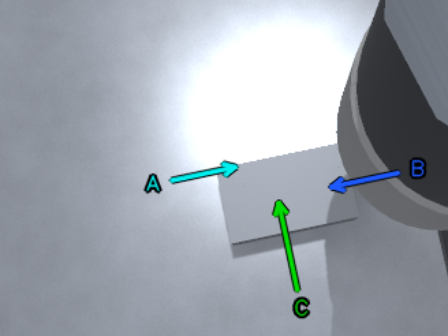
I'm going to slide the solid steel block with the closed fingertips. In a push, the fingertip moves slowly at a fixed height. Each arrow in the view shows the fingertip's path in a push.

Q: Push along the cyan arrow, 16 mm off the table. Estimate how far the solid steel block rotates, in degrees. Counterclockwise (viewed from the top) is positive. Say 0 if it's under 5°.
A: -8
